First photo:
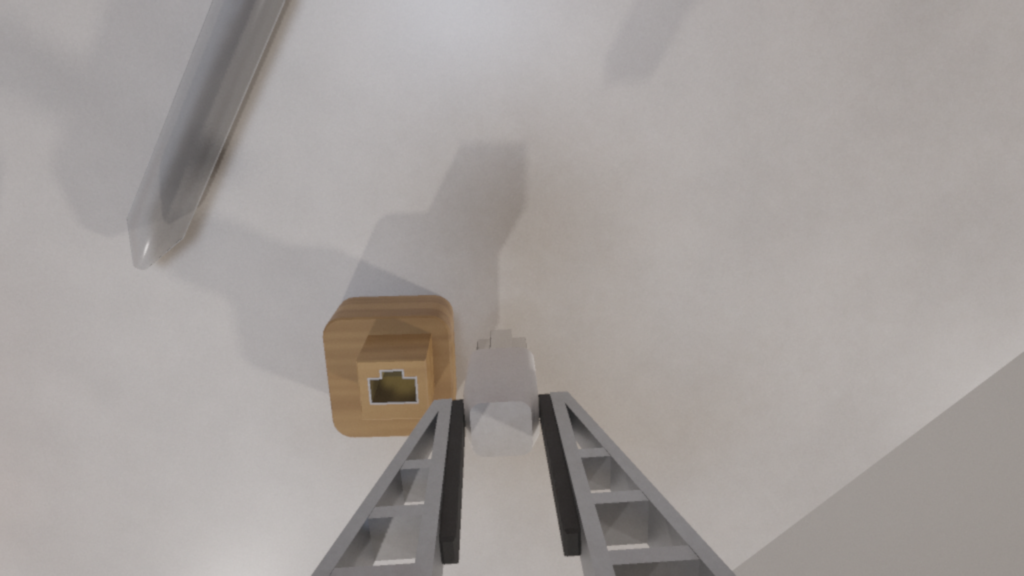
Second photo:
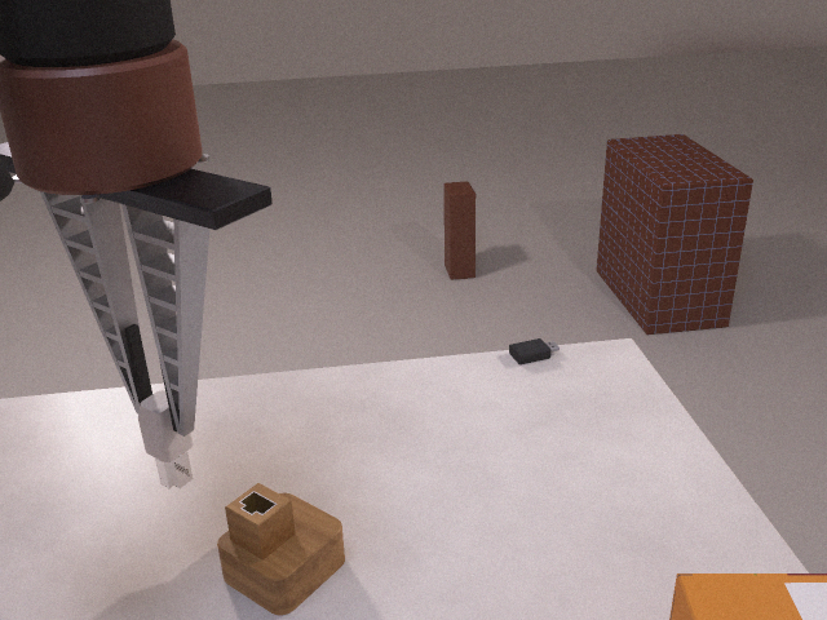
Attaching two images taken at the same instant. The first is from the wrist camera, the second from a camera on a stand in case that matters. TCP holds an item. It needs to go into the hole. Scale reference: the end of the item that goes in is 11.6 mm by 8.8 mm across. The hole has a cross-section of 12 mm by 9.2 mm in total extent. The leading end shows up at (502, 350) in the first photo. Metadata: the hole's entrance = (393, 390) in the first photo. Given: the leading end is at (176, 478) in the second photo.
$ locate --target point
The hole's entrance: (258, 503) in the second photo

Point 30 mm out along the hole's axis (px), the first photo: (372, 458)
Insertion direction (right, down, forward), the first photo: [-0.02, -0.30, 0.95]
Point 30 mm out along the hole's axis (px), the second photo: (248, 439)
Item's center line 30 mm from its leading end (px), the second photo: (163, 416)
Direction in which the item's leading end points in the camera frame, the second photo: [0.02, 0.86, 0.51]
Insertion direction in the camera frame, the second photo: [0.03, 0.89, 0.46]
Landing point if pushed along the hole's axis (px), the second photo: (179, 494)
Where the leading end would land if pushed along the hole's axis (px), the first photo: (501, 337)
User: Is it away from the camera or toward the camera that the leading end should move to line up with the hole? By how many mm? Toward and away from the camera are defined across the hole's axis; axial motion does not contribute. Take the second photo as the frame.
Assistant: Toward, 15 mm
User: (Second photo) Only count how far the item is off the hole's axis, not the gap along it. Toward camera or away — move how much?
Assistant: 15 mm toward the camera.
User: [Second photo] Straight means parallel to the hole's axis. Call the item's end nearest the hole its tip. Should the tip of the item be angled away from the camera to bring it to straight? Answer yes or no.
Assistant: no
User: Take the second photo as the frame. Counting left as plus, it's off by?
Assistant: 28 mm
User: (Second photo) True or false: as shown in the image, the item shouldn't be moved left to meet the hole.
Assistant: True
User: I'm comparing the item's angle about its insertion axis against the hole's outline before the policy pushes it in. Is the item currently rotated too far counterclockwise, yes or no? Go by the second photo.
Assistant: Yes.
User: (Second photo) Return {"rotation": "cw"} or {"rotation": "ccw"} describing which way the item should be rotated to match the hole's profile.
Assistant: {"rotation": "cw"}
